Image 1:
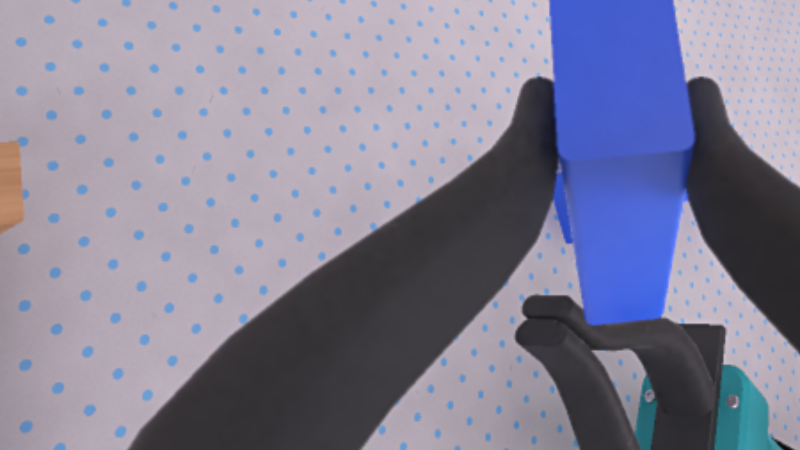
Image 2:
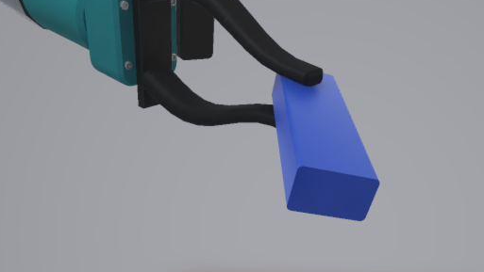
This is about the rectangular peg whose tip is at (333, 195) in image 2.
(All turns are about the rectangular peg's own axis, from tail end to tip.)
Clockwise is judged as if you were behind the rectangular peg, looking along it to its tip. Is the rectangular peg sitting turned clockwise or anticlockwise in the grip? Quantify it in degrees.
6 deg anticlockwise
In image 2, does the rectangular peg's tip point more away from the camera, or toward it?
toward
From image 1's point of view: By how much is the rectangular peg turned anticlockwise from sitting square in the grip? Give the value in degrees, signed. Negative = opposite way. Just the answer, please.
6
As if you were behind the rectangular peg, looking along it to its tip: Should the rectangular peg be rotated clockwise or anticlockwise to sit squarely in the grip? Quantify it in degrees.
6 deg clockwise
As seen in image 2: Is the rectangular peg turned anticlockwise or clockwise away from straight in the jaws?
clockwise
